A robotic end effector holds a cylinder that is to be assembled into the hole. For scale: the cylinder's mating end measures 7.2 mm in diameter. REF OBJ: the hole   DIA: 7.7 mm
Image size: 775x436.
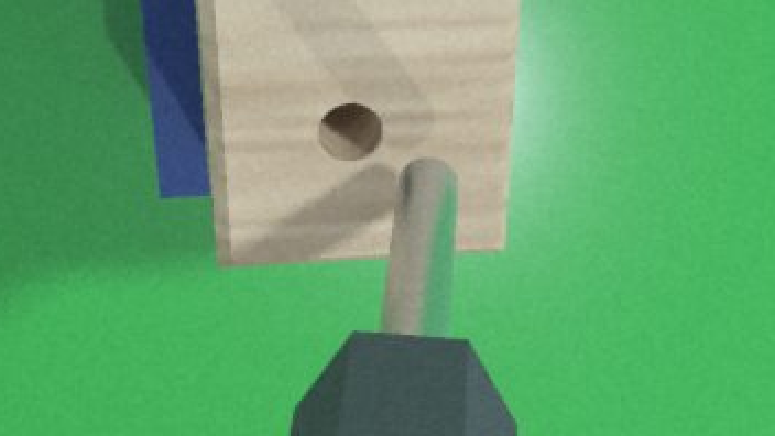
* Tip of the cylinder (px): (428, 184)
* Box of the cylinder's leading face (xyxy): [398, 157, 459, 211]
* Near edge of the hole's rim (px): (341, 105)
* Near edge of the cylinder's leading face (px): (422, 157)
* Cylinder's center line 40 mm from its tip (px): (410, 374)
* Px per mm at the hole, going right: 8.4
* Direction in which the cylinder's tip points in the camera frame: [0.00, -0.59, 0.80]
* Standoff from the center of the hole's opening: 7.5 mm
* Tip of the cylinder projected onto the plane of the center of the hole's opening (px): (419, 153)
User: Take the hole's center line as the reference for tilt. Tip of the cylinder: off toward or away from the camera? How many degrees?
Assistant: Away, 5°
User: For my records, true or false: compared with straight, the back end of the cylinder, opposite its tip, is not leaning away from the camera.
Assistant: True
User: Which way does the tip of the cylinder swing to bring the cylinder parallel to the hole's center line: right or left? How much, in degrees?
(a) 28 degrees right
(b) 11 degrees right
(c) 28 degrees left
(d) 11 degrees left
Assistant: d
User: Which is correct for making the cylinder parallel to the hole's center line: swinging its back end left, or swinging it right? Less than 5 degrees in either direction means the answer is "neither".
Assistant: Right
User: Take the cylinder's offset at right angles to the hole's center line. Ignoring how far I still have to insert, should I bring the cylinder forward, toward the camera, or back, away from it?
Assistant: I should bring it forward.
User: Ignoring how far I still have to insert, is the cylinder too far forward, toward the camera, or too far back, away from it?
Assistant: It's too far back.
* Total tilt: 12 degrees
